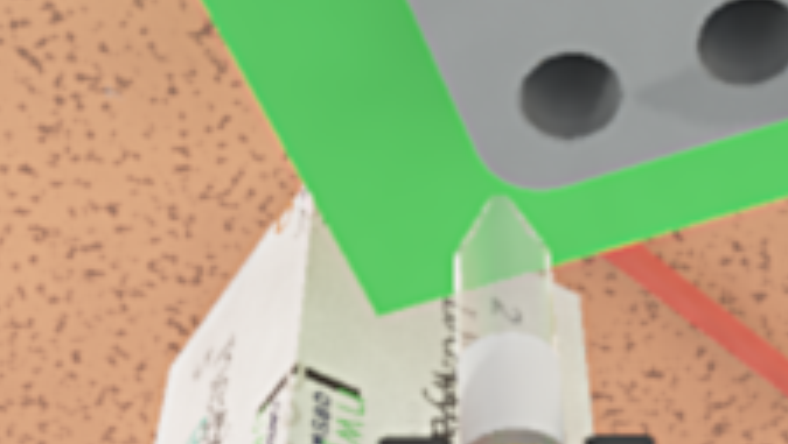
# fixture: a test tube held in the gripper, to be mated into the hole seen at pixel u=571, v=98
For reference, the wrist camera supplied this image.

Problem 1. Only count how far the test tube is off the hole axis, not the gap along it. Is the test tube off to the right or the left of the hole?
It's off to the left.

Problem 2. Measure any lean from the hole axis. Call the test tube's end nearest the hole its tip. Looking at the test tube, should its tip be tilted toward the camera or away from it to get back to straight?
away

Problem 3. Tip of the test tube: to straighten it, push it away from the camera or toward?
Away

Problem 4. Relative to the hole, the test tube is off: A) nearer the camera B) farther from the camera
B

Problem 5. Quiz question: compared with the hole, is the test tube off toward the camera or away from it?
Away from it

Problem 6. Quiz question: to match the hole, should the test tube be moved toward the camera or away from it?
Toward it
